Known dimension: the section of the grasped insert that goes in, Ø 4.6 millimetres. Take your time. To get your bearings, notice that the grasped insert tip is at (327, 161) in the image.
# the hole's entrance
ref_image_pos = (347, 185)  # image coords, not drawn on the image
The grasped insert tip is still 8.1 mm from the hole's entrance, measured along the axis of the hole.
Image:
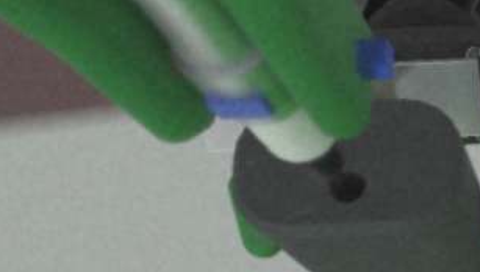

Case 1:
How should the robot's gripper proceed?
It's lined up and straight, so guide it straight in.
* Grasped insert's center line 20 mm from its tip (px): (264, 83)
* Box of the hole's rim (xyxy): [328, 168, 365, 202]
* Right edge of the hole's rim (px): (365, 185)
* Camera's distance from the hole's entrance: 12.6 cm
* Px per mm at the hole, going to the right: 7.0
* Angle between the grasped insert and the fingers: 1 degree
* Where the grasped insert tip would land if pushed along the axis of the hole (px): (347, 185)
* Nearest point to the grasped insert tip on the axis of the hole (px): (327, 161)
